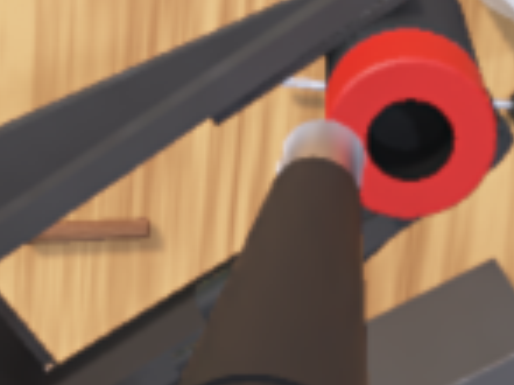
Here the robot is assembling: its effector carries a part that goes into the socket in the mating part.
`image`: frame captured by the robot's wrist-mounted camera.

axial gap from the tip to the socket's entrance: 9.8 mm
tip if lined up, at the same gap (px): [414, 173]
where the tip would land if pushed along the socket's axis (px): [324, 124]
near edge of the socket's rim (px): [408, 98]

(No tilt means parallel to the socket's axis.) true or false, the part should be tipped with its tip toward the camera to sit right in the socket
false

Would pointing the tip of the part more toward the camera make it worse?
Yes
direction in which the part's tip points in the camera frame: [0.15, -0.40, 0.91]
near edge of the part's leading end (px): [321, 119]
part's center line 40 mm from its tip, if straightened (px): [320, 336]

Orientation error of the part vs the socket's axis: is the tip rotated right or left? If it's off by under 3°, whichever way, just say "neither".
right

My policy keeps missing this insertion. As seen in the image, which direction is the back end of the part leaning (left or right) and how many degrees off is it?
Left, 5 degrees

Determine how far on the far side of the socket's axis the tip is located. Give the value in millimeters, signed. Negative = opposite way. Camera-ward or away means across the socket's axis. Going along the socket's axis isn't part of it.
-2.6

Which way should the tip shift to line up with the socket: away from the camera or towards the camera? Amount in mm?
away, 2.6 mm
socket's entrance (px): [410, 140]
